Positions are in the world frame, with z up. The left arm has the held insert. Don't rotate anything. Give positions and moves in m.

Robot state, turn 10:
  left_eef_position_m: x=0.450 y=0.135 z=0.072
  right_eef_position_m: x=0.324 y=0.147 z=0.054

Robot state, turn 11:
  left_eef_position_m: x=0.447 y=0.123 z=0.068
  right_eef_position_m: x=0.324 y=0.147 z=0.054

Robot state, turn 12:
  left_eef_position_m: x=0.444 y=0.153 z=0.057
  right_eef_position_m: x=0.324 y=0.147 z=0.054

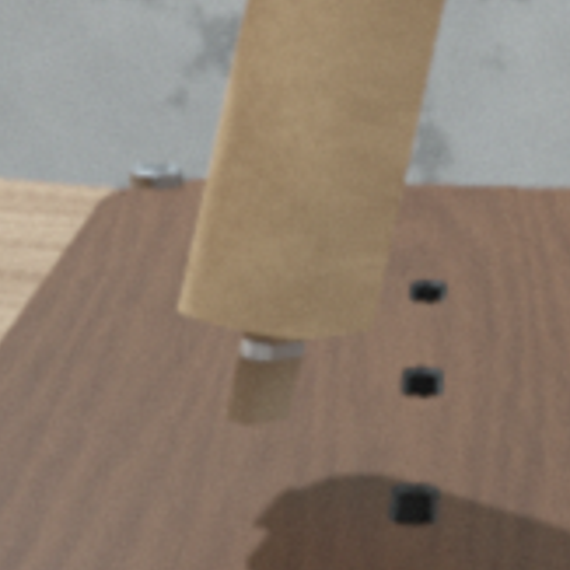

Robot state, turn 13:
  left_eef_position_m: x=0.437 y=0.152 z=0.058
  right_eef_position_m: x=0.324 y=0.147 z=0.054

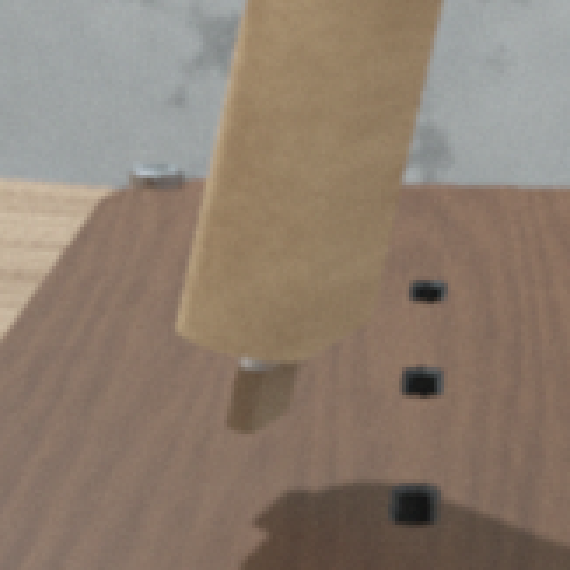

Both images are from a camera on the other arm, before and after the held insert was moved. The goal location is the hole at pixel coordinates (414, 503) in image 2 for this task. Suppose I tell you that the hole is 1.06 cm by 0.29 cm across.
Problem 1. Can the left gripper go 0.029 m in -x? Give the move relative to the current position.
x=-0.029 y=0.000 z=0.000
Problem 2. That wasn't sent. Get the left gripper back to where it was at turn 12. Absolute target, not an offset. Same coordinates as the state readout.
x=0.444 y=0.153 z=0.057
